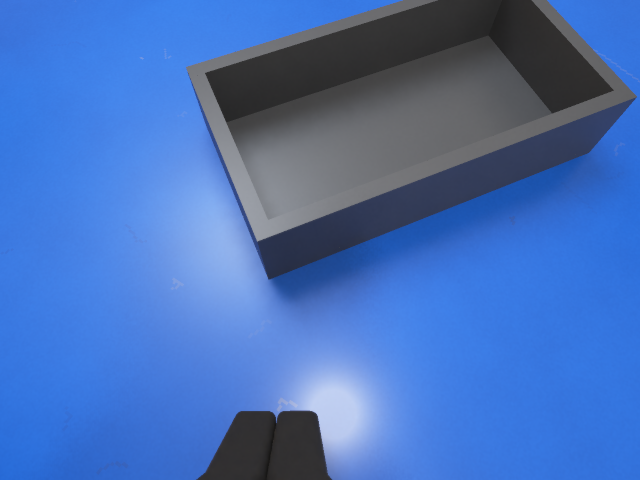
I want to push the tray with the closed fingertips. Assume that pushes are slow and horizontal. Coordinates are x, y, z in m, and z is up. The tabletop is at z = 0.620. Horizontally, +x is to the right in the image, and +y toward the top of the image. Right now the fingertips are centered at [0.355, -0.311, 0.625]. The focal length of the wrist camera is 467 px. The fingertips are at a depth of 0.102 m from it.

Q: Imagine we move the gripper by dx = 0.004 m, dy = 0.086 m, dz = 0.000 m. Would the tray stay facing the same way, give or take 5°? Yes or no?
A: No
